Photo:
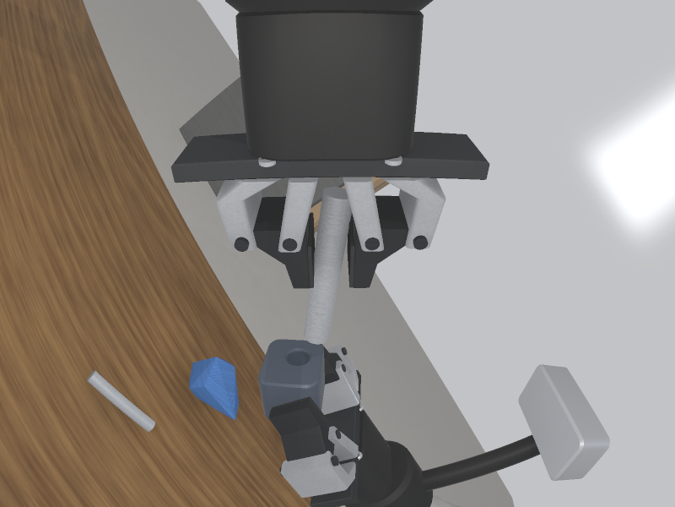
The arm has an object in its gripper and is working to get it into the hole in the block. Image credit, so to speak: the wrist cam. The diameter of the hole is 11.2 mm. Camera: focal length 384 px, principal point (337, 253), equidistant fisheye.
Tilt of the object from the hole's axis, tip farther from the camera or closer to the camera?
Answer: Farther
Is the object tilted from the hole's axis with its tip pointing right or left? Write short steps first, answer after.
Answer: Tip at (316, 335)
50 mm back along its center line: (333, 229)
If it were straight, that would be at (312, 222)
The difference has a component of 19.6 px right
At about 2.8 px/mm, that's 19.6 / 2.8 = 7.0 mm
Its back end leans asin(7.0 / 50) = 8° that way, so its tip points left
So: Left
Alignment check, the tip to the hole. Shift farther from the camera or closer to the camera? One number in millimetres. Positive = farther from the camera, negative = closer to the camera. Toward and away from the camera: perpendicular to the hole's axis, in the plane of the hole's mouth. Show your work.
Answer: Tip at (316, 335), hole at (298, 356)
Gap along the axis ≈ 18.5 mm
Pushed straight in, it lands at (317, 368)
Its miss has a component of 12.7 px closer to the camera
Scale that way ≈ 1.39 px/mm
Offset = 12.7 / 1.39 = 9.1 mm
So: 9.1
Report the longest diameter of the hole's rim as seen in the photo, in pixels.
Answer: 24
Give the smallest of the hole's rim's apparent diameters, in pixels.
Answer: 15
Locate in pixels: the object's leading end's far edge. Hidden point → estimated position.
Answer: (315, 327)
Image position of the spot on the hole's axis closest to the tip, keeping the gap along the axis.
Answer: (295, 324)
